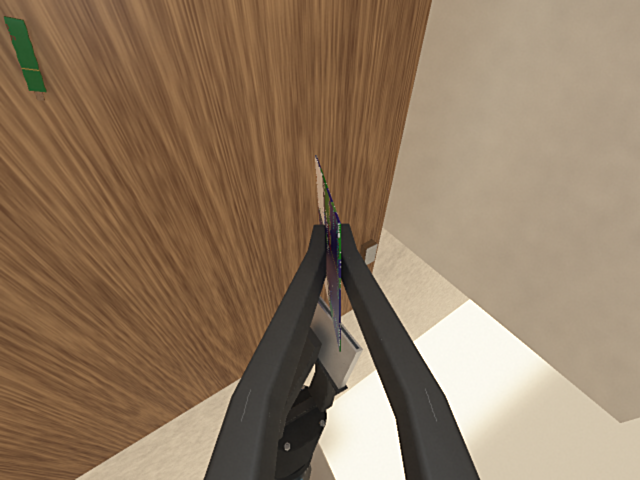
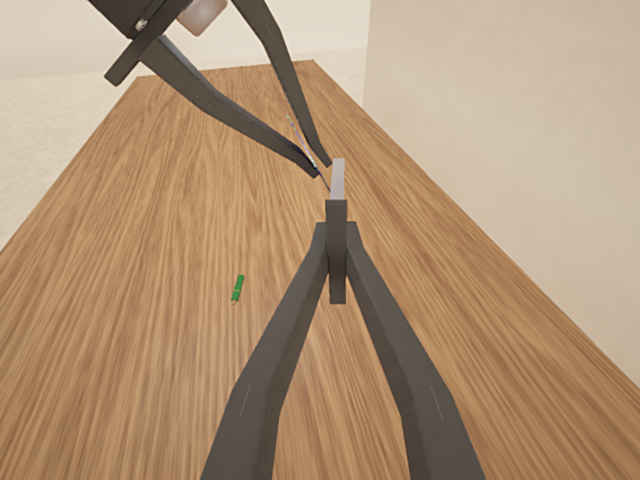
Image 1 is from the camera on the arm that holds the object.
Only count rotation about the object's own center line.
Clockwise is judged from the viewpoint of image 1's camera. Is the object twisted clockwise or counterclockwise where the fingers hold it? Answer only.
counterclockwise
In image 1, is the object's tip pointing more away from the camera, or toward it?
away
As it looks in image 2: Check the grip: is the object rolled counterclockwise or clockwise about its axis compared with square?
clockwise
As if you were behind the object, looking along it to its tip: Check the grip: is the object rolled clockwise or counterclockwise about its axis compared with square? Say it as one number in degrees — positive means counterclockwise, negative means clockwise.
10
